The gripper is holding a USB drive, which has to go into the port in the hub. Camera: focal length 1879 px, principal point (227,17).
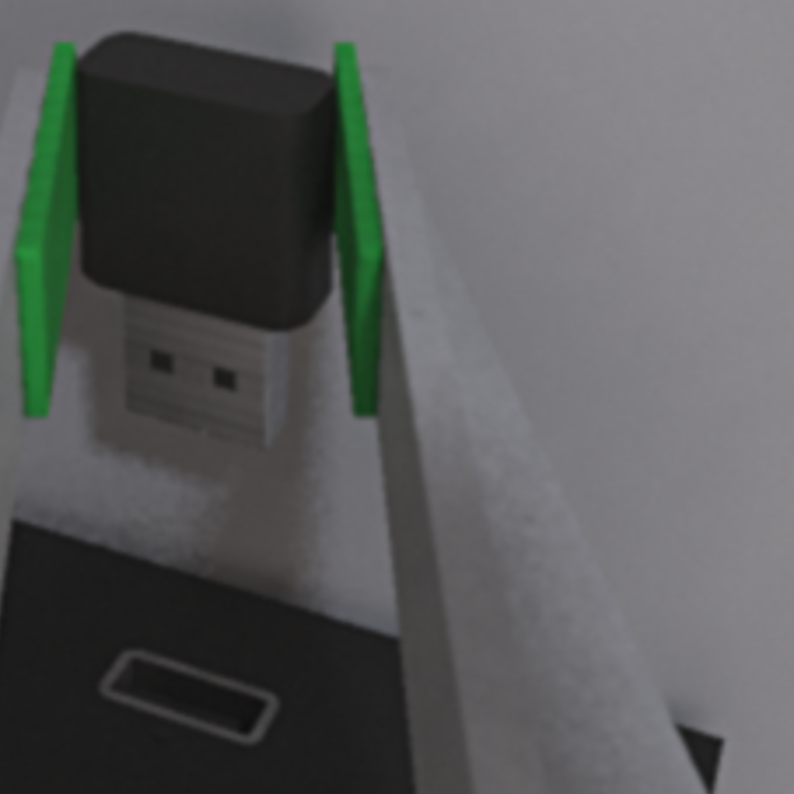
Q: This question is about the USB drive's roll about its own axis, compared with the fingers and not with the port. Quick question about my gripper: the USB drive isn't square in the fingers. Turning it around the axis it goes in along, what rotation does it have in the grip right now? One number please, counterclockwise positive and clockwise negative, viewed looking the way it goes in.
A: -25°

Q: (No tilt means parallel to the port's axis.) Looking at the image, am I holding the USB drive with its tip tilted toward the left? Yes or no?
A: No

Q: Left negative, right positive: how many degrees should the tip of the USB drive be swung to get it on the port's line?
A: -5°

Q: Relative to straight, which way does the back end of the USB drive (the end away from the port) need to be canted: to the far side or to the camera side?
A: Far side

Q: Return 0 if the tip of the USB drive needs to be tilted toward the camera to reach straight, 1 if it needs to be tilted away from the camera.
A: 0

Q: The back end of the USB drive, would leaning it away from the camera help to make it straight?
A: Yes

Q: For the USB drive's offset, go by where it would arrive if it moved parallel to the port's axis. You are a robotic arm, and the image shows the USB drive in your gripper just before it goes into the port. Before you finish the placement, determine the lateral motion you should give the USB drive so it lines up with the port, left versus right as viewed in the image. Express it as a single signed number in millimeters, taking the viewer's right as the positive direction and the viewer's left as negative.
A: +1 mm

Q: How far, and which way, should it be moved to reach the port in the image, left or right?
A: 1 mm right

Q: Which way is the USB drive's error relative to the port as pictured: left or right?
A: Left

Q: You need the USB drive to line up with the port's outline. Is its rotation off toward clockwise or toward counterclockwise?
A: It's off toward clockwise.
